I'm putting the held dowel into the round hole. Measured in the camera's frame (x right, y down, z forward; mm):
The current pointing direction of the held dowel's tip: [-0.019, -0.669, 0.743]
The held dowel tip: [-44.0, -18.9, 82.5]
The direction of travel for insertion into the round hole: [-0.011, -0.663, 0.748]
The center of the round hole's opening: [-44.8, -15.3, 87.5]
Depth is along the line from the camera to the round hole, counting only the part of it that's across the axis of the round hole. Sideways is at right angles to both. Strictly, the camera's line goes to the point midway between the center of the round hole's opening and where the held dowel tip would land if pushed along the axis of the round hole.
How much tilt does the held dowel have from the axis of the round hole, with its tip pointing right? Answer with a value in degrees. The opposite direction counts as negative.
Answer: -1
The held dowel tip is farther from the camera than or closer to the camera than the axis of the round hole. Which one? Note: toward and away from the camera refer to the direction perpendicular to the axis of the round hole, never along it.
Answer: Closer
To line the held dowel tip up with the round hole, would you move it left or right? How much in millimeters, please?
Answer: Right, 3.7 mm
